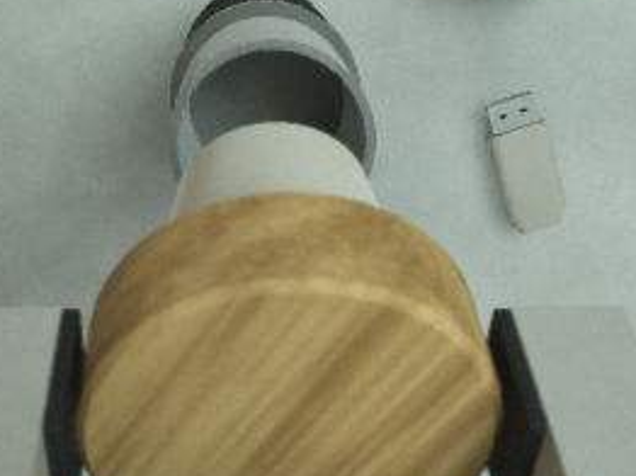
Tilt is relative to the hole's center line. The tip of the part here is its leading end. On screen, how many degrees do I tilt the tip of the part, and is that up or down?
21°, down
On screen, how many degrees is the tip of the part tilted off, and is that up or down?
21°, up
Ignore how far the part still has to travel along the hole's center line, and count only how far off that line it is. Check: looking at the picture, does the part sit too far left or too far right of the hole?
Too far left
